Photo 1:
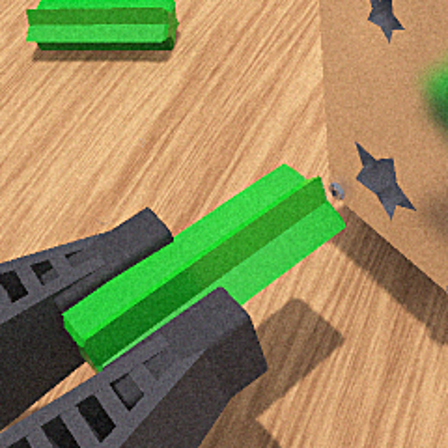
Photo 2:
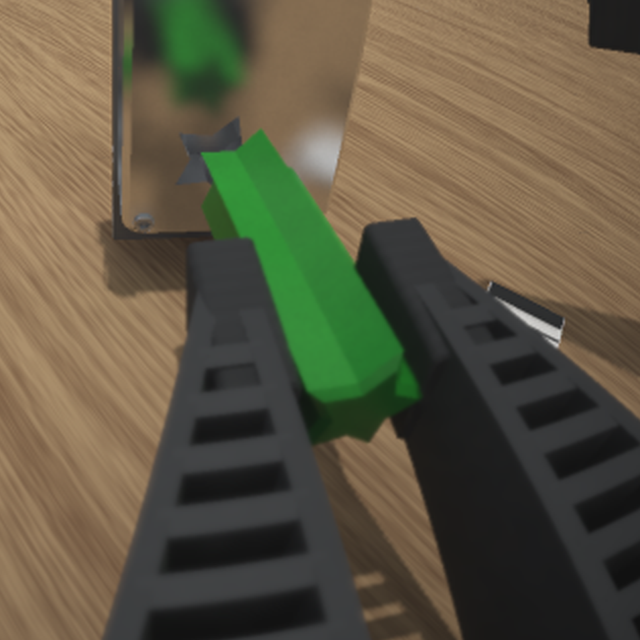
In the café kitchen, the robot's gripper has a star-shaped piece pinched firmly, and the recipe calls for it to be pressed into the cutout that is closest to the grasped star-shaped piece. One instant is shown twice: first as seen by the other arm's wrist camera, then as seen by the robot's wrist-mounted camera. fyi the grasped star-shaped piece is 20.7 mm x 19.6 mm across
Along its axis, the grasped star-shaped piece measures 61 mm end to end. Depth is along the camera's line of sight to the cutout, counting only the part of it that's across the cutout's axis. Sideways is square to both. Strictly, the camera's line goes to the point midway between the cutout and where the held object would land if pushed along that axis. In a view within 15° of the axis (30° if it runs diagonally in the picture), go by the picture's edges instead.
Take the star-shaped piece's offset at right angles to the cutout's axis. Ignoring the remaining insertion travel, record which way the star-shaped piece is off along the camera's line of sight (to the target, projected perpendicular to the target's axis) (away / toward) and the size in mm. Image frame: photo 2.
Toward, 9 mm
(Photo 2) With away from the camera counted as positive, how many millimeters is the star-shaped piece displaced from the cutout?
-9 mm
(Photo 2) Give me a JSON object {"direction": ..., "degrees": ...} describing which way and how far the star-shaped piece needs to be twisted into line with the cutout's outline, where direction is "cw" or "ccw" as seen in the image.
{"direction": "cw", "degrees": 5}
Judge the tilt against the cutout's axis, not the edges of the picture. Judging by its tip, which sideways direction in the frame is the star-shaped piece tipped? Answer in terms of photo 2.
Left
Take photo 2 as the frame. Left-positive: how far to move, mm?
4 mm
